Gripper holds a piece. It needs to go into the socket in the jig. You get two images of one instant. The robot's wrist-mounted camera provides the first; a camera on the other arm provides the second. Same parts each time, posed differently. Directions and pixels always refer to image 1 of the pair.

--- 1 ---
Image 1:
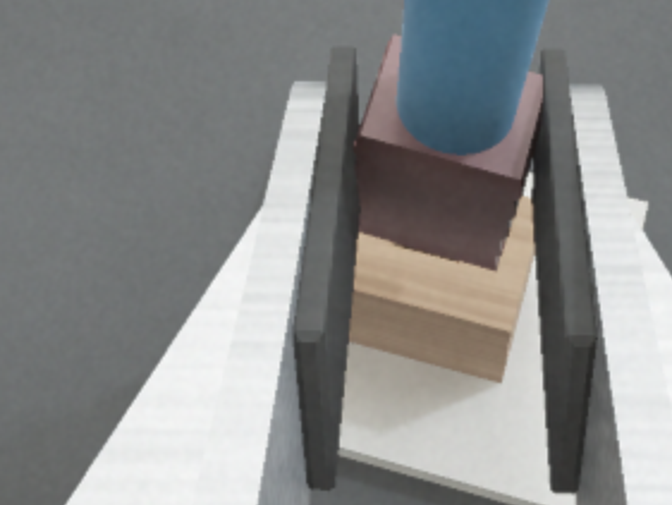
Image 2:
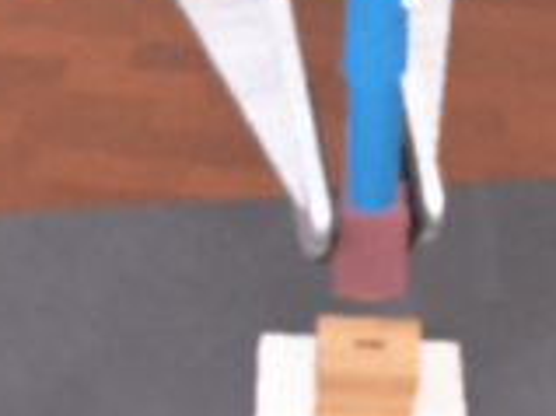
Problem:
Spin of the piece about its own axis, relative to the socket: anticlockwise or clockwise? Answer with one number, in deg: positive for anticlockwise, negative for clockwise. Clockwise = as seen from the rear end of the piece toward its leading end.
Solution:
+0.2
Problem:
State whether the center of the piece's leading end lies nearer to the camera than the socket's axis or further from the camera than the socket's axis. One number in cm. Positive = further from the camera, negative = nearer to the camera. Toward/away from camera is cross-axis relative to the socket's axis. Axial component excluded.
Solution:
-0.24
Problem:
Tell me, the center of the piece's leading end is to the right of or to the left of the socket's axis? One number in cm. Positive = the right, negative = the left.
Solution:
+0.07
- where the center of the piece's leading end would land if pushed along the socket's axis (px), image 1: [434, 263]

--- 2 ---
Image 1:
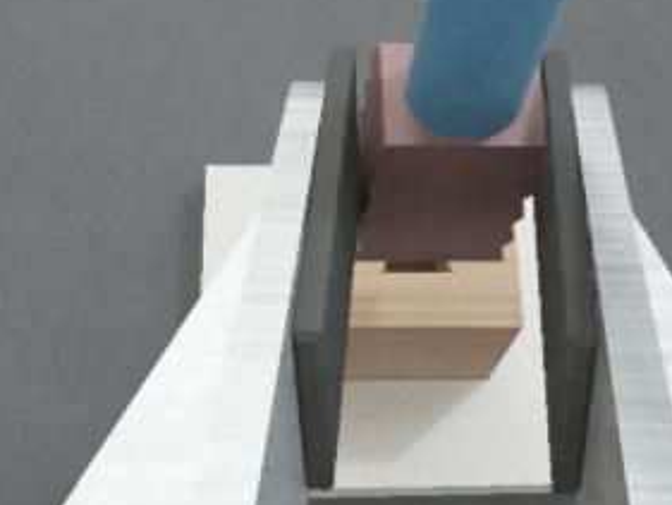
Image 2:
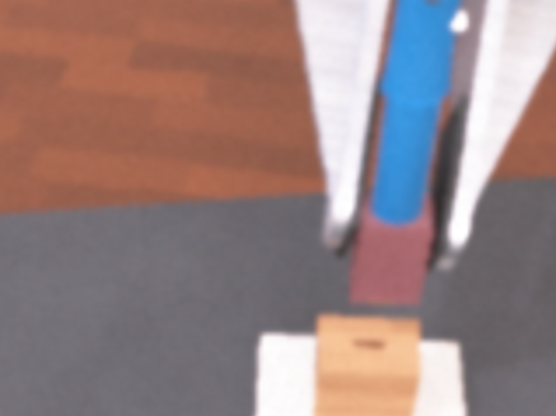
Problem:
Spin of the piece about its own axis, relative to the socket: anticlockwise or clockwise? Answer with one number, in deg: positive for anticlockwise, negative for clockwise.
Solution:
+0.4
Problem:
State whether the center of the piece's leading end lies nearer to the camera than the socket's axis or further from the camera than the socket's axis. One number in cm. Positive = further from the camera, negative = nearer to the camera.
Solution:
-0.21
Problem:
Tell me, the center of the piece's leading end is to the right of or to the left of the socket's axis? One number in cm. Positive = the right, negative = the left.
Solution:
-0.07
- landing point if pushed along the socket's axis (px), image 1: [403, 276]

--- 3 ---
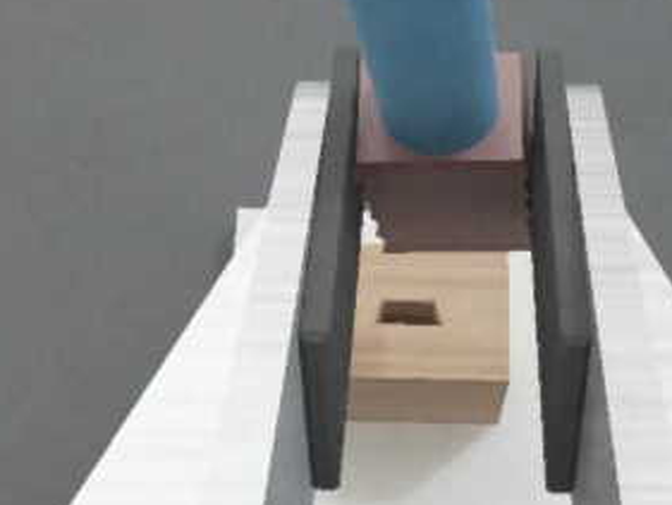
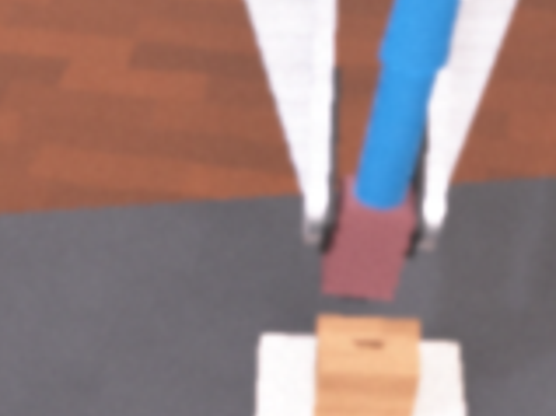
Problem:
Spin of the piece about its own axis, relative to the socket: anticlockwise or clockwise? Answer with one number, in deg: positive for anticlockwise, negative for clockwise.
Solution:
0.0
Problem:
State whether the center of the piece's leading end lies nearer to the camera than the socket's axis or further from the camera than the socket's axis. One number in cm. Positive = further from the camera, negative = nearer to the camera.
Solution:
+0.39
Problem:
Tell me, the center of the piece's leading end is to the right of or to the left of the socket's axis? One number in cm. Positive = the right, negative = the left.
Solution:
+0.49
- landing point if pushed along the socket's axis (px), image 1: [455, 279]

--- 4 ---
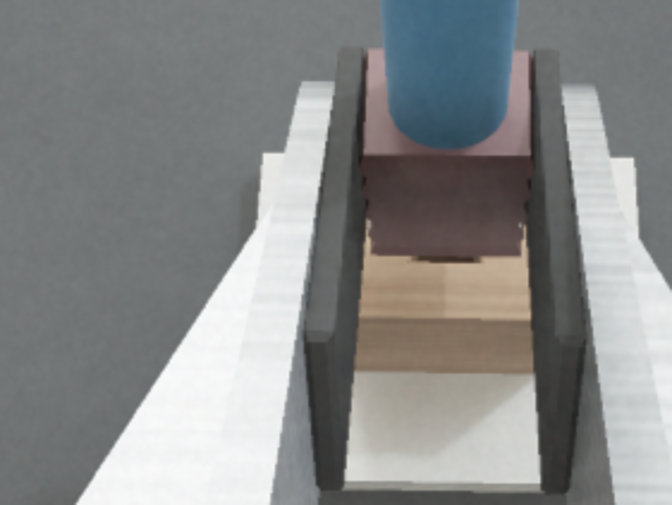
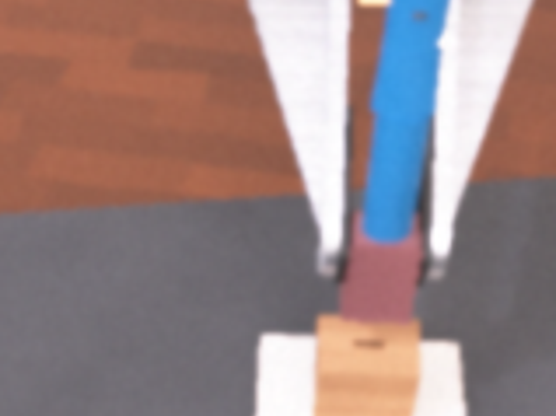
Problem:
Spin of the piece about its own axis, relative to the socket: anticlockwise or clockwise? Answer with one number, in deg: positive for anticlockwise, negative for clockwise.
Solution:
0.0
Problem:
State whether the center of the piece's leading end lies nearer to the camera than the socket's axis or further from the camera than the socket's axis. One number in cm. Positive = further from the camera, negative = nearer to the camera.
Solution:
0.00
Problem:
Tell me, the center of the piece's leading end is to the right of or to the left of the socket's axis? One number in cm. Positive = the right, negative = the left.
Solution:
0.00
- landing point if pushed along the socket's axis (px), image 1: [445, 249]

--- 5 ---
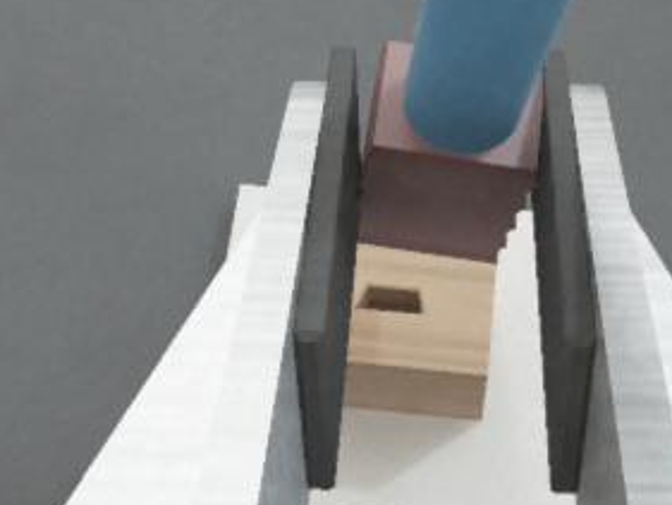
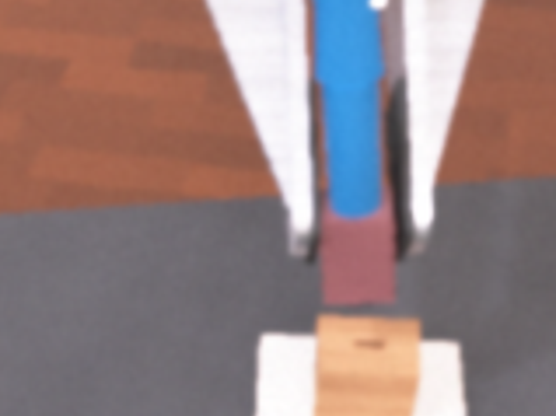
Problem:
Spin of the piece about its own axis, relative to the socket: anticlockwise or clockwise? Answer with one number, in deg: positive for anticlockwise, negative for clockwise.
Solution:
-0.9
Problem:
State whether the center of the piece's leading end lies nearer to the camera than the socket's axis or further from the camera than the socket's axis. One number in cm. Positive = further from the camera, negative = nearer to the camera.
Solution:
+0.24
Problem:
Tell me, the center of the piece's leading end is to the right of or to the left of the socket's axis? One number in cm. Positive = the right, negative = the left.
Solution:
+0.38
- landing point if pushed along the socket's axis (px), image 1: [425, 275]

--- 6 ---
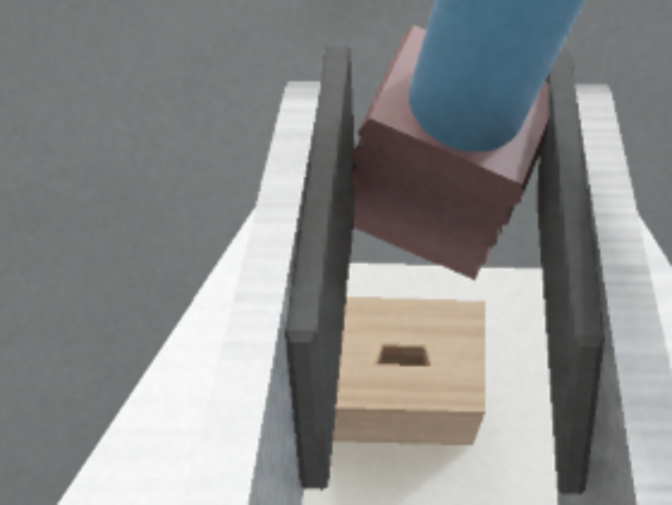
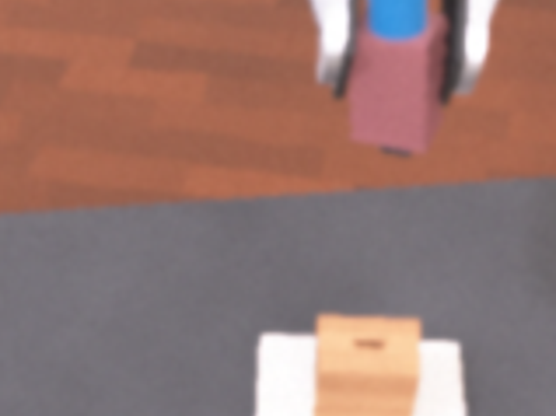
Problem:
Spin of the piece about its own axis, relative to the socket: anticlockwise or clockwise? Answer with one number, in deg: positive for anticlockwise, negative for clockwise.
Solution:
-20.9
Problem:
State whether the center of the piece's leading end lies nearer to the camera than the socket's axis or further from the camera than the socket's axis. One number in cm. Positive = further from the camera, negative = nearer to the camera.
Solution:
-0.13
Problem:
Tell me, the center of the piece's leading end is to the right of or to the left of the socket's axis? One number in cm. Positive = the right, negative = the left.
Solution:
+0.02
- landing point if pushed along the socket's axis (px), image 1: [403, 365]
